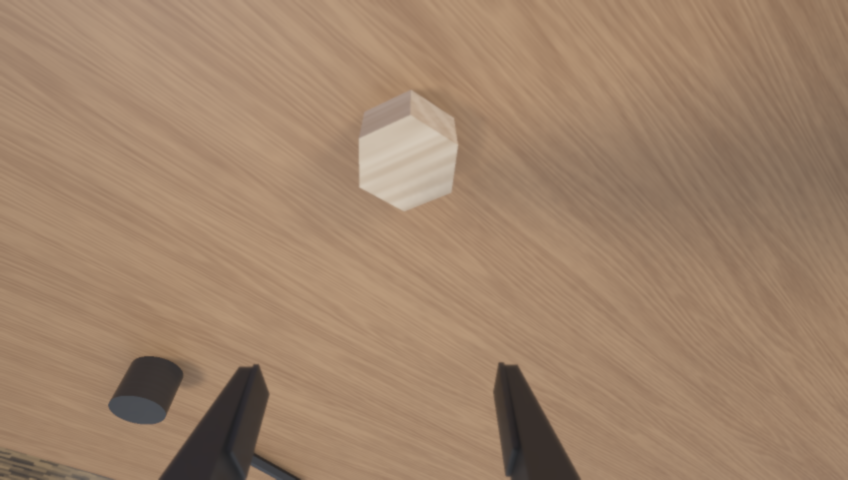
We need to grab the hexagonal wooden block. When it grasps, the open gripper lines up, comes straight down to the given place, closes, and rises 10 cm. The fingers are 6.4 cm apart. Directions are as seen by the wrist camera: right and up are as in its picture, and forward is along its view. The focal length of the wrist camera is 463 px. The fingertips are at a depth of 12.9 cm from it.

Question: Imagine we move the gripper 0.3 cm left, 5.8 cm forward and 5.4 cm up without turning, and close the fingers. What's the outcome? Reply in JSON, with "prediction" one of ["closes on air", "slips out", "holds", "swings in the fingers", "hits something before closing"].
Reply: {"prediction": "closes on air"}
